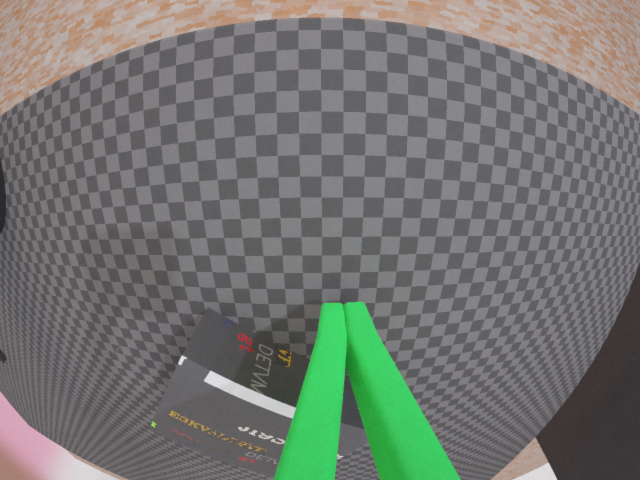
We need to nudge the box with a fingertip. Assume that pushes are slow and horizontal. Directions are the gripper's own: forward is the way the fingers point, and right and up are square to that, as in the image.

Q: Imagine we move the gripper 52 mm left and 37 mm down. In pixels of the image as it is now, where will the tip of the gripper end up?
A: (241, 374)

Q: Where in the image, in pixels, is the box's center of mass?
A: (254, 416)

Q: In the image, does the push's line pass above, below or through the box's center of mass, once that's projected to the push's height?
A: Above it

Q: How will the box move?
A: It slides, and turns counterclockwise by about 20° (seen from above).

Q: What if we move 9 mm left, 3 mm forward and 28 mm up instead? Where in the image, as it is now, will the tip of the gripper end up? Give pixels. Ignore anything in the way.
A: (321, 262)
